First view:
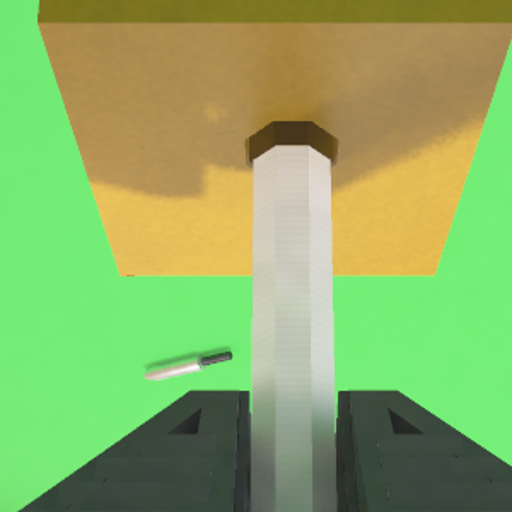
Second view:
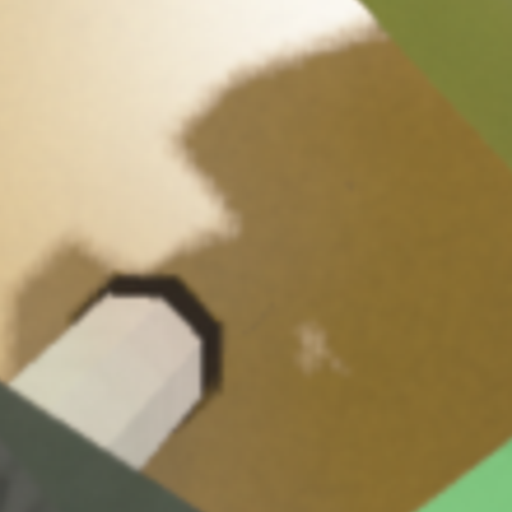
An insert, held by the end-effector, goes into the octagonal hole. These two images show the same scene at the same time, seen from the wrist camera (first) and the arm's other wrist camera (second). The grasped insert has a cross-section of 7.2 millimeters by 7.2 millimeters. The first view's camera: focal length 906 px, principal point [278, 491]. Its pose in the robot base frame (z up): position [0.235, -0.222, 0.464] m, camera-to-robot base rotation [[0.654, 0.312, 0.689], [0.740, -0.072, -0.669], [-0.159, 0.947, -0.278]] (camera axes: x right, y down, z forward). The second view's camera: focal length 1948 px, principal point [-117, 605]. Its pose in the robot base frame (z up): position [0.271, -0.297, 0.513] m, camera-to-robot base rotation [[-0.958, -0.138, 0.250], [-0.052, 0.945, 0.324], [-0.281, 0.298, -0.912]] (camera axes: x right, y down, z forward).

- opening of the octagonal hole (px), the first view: [291, 152]
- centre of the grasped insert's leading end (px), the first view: [291, 166]
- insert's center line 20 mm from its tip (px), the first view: [292, 359]
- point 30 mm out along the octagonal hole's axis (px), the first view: [293, 448]
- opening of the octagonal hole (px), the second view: [143, 352]
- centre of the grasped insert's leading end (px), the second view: [136, 362]
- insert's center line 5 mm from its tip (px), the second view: [109, 390]
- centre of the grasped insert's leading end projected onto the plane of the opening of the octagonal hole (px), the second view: [144, 353]
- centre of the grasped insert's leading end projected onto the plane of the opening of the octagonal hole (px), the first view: [291, 152]
